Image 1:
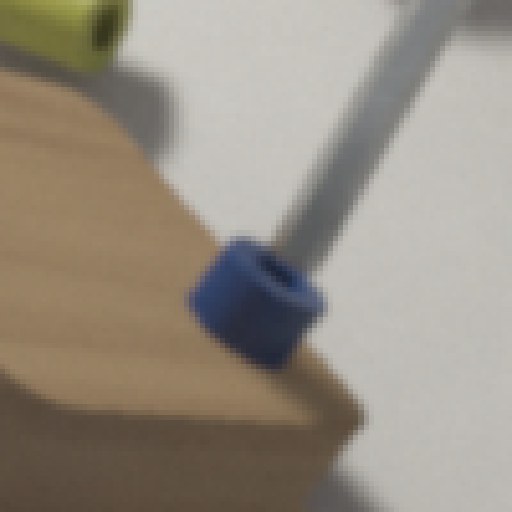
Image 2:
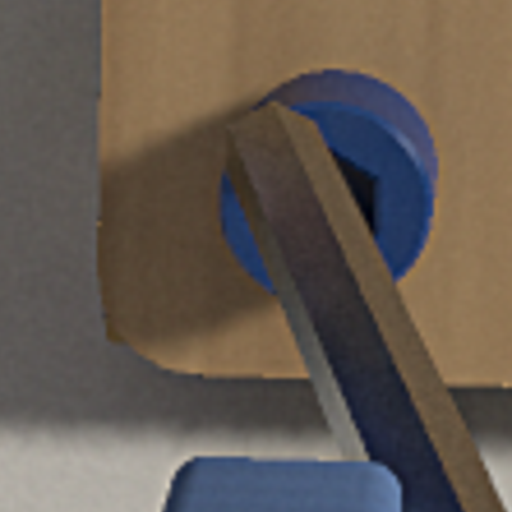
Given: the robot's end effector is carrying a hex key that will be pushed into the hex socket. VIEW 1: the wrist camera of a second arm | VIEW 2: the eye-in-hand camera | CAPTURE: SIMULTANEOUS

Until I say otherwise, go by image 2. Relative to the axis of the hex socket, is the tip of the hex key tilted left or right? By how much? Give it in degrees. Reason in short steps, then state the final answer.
Tip at (269, 144)
30 mm back along its center line: (378, 385)
If it were straight, that would be at (212, 308)
The difference has a component of 182.0 px right
At about 20.06 px/mm, that's 182.0 / 20.06 = 9.1 mm
Its rear end leans asin(9.1 / 30) = 18° that way, so its tip points left
Answer: left, 18°
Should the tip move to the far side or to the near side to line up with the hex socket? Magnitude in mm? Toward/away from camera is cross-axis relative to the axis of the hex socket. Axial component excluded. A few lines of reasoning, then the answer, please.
Image 2: tip at (269, 144), hex socket at (325, 207)
Image 1: tip at (291, 263), hex socket at (280, 272)
Let g be the gap along the axis, d the offset away from image 2's camera, and s the offset to the right in image 2
s ≈ -4.3 mm
In image 2 it looks -2.8 mm out along the axis: 0.3 g + 0.95 d + 0.04 s = -2.8
In image 1 it looks 1.4 mm out along the axis: 0.95 g + 0.21 d + 0.22 s = 1.4
Solving: g = 3.3 mm, d = -3.8 mm
Answer: far side, 3.8 mm
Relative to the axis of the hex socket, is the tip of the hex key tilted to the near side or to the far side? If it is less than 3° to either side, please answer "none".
near side
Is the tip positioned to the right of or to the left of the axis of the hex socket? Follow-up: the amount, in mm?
left, 4.3 mm
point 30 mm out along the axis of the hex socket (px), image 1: (454, 55)
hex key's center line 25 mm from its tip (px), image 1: (409, 53)
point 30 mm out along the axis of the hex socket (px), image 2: (280, 379)
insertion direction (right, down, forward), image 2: [-0.02, -0.17, 0.99]
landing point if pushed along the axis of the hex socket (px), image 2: (274, 129)
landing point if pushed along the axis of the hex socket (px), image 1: (272, 287)
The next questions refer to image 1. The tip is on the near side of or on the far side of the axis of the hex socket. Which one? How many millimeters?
near side, 5.8 mm
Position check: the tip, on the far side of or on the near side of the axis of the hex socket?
near side
